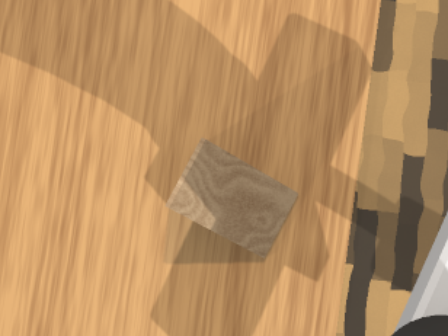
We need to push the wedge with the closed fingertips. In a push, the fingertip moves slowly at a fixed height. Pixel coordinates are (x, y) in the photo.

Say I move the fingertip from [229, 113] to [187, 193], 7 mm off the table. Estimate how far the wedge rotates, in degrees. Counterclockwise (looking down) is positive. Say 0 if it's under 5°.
56

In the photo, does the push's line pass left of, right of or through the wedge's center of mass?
Left of it

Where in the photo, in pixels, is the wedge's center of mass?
[219, 192]
